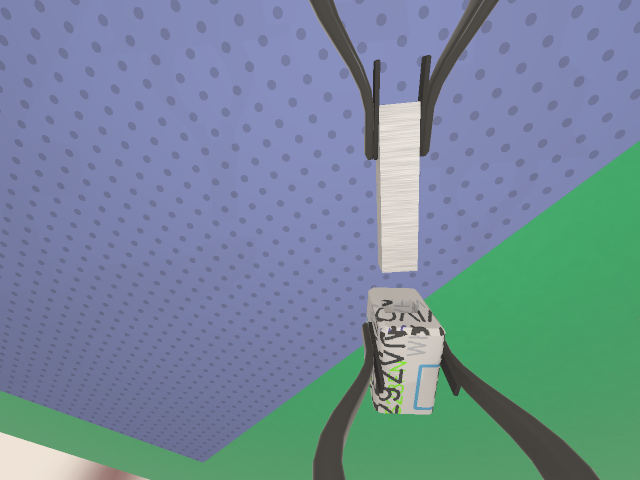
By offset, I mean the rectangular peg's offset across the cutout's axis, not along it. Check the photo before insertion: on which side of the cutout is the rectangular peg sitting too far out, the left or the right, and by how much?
The left, 3 mm

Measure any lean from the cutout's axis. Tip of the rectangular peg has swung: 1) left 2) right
2

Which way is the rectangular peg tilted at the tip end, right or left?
Right
